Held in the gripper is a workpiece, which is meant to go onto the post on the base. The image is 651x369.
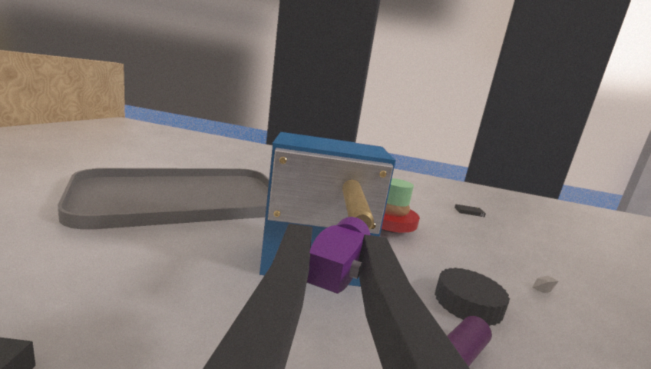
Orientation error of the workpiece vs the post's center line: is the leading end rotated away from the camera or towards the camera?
away

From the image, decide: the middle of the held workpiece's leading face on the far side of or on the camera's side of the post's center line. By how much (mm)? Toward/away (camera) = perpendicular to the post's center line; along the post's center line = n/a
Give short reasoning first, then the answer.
Leading end at (352, 233), post at (362, 223)
Gap along the axis ≈ 11.8 mm
Pushed straight on, it lands at (350, 222)
Its miss has a component of 3.3 px towards the camera
Scale that way ≈ 1.97 px/mm
Offset = 3.3 / 1.97 = 1.7 mm
Answer: 1.7 mm to the camera's side

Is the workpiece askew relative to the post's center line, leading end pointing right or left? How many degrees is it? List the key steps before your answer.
Leading end at (352, 233)
30 mm back along its center line: (330, 264)
If it were straight, that would be at (361, 271)
The difference has a component of 28.5 px left
At about 2.86 px/mm, that's 28.5 / 2.86 = 10.0 mm
Its back end leans asin(10.0 / 30) = 19° that way, so its leading end points right
Answer: 19° right

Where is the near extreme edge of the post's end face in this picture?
(360, 214)

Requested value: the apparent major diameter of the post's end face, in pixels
18

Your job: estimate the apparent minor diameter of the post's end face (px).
17

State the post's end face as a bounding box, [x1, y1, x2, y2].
[353, 214, 371, 231]

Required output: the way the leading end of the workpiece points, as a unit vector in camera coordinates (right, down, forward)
[0.34, -0.23, 0.91]

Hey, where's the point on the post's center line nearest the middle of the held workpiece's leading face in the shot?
(365, 234)
